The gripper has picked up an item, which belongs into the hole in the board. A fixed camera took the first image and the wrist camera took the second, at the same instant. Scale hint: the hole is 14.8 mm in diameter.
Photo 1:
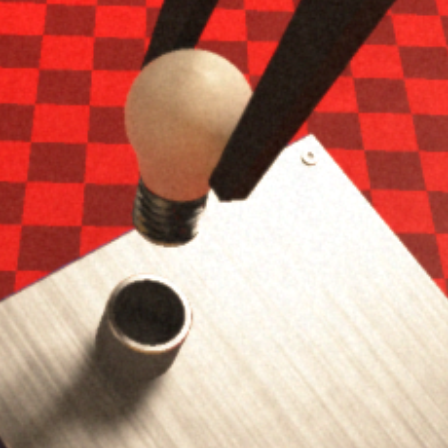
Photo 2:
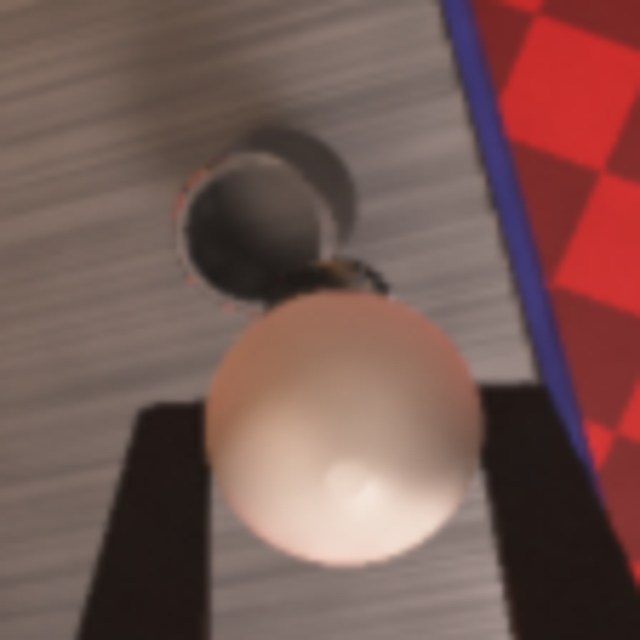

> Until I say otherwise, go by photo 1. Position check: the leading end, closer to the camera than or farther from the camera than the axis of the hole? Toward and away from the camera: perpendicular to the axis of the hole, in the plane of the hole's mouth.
farther
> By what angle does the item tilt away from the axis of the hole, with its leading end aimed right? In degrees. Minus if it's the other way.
6.2
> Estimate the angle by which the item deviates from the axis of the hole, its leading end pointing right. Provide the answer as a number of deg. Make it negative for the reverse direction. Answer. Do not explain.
6.2
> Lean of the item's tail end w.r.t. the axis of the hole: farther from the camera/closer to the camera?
farther
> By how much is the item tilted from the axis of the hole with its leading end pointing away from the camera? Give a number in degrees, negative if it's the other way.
-10.1
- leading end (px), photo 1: (166, 222)
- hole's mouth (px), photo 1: (149, 312)
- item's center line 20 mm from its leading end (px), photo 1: (182, 150)
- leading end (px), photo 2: (331, 320)
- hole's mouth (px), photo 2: (251, 235)
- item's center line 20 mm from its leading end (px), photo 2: (338, 390)
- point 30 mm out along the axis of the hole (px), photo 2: (184, 314)
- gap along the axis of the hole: 16 mm
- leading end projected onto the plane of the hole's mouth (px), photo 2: (357, 279)
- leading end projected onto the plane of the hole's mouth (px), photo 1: (151, 258)
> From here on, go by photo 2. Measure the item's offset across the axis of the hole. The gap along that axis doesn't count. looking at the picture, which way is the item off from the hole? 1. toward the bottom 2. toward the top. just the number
1
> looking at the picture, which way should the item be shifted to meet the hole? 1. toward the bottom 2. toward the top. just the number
2
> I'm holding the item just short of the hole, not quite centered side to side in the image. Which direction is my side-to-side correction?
Leftward.
